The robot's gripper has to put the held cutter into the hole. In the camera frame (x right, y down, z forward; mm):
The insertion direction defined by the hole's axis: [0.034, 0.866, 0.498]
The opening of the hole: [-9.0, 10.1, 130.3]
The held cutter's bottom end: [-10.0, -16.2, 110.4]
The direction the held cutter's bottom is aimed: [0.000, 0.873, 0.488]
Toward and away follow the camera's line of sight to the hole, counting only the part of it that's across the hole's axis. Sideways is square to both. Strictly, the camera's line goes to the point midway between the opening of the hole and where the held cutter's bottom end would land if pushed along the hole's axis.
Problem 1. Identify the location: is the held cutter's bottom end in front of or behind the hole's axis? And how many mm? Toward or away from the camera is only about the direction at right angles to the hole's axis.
In front, 4.2 mm
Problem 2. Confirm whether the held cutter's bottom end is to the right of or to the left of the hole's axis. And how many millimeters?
Left, 0.4 mm
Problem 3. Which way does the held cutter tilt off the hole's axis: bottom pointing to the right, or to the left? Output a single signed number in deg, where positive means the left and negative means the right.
2
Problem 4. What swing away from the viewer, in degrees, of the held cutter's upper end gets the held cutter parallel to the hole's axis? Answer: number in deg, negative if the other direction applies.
0
